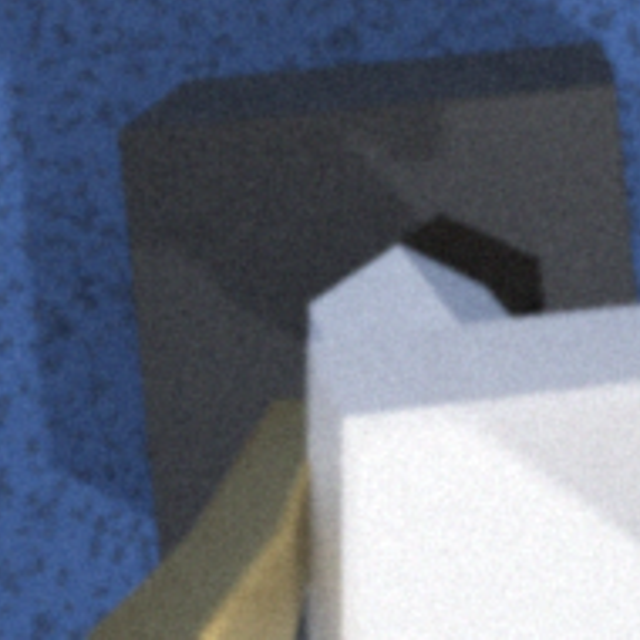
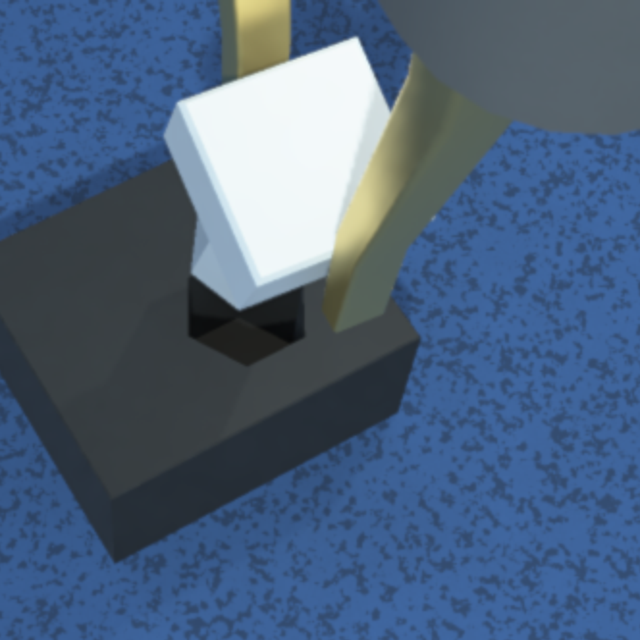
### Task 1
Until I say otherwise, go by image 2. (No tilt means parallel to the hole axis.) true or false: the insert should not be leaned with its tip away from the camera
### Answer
true
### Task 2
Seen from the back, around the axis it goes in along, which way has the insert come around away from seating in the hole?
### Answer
Clockwise
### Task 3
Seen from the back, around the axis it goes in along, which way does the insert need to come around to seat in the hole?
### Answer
Counterclockwise
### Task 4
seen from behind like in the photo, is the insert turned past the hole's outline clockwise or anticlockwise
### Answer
clockwise
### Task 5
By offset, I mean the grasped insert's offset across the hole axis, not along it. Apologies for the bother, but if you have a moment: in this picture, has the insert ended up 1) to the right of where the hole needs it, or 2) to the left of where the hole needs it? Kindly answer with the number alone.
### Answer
2
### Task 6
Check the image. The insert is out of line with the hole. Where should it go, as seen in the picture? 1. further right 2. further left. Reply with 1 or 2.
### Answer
1
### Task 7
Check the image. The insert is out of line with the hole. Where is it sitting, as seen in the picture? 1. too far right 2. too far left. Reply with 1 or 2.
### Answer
2
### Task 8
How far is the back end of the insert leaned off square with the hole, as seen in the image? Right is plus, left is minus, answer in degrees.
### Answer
9°
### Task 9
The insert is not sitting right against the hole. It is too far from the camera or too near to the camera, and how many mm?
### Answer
Too far from the camera, by 5.6 mm.
